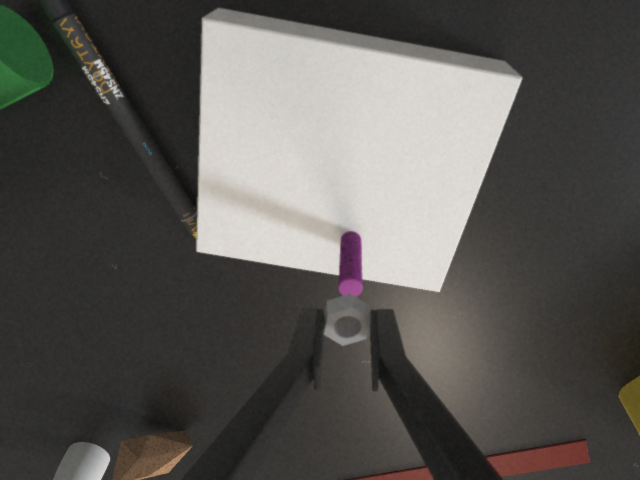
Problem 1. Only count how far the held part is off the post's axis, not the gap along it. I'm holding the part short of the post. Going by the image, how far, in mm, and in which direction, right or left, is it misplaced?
1 mm, left
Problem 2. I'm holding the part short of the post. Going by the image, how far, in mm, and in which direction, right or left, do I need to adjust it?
1 mm, right
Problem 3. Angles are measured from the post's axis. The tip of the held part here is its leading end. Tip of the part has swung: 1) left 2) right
1
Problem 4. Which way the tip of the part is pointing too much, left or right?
It points too much to the left.
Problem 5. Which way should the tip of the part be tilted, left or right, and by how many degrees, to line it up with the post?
Right, 5 degrees
